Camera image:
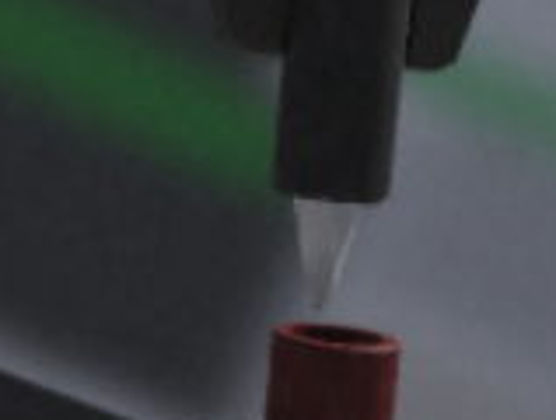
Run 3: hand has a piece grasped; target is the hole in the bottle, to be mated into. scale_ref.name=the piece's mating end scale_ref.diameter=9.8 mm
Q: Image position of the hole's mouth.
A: (335,334)
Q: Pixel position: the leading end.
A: (318,309)
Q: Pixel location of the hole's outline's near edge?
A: (335,343)
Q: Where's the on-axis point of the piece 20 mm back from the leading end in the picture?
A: (332,165)
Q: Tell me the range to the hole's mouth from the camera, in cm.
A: 12.6 cm
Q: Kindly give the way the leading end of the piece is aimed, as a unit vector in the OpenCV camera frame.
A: [-0.08, 0.99, 0.11]
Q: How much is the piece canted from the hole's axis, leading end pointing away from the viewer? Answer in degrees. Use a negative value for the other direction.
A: 3
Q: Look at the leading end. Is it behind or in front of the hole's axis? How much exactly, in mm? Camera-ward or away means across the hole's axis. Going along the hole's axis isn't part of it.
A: Unclear from this view: somewhere between 8 mm in front and 4 mm behind. A closer look or another angle would help.
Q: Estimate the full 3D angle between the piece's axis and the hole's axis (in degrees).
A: 3
